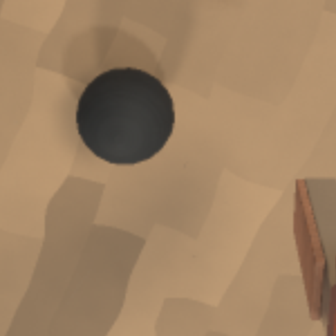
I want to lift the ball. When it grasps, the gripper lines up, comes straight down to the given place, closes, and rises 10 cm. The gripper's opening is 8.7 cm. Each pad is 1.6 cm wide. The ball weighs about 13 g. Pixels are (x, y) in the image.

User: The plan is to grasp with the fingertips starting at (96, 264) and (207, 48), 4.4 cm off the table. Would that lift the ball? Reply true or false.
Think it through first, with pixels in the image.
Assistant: Way in: clear.
Between the pads: nothing. They close 1.0 cm short of it.
Answer: false
